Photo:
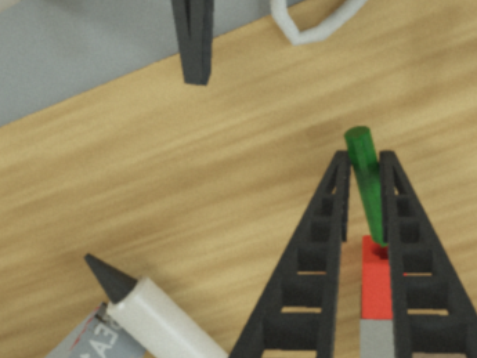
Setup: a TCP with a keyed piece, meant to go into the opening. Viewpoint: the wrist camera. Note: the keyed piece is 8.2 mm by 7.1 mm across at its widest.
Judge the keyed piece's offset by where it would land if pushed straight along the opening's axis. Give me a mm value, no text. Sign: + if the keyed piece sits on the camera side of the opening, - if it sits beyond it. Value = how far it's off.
2.7

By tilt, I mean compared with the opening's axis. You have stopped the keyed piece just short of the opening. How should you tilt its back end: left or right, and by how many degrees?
Right, 13.1°
